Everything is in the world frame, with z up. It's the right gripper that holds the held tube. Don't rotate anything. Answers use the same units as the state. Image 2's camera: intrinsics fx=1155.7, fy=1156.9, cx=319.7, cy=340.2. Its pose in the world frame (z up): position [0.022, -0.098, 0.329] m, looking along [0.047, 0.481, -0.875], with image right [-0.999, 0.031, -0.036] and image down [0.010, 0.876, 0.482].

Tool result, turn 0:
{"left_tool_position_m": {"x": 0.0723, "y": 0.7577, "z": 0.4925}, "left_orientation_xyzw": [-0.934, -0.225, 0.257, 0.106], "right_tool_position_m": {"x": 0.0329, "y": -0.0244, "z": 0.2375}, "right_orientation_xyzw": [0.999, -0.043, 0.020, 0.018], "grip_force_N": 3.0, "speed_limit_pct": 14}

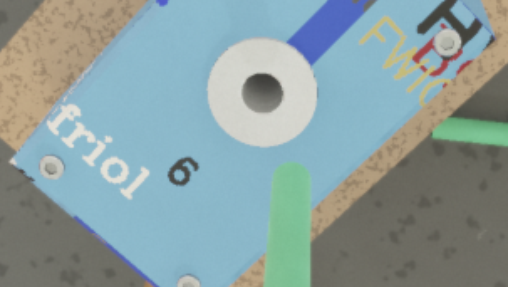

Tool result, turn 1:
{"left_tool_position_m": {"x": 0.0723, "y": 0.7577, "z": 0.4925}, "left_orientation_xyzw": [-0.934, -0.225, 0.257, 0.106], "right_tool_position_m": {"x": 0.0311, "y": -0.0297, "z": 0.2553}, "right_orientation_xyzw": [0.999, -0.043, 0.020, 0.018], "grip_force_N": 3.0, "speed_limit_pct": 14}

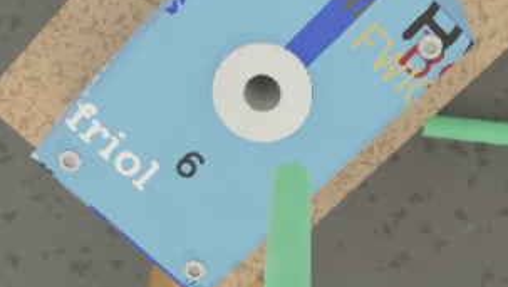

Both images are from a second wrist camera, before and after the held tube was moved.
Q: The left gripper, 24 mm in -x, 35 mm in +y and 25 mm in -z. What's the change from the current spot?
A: {"x": -0.0240, "y": 0.0350, "z": -0.0250}
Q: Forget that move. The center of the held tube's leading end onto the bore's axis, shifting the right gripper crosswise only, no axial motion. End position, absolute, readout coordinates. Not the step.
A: {"x": 0.0377, "y": -0.0351, "z": 0.2553}
